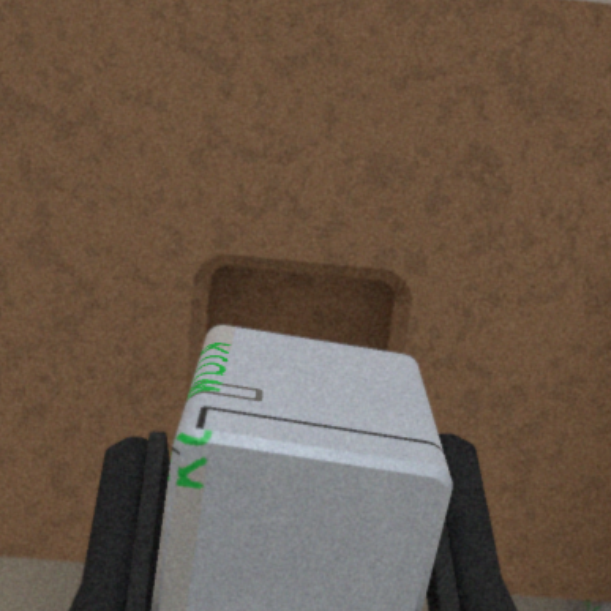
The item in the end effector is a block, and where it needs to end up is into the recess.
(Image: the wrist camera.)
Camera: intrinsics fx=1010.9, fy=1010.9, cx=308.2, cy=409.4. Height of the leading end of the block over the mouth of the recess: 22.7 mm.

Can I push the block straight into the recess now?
Not yet. Roll the block 4° counterclockwise, as seen from its back end. Then push it straight in.
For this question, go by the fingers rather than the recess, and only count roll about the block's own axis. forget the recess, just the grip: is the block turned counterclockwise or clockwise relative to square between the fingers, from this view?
clockwise
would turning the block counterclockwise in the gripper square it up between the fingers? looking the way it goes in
yes
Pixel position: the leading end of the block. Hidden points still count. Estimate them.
(297, 435)
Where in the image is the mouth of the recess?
(295, 366)
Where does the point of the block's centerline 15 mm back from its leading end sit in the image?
(296, 498)
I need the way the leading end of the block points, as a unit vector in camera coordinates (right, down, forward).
[0.00, -0.38, 0.93]
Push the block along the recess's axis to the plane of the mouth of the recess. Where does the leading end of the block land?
(296, 364)
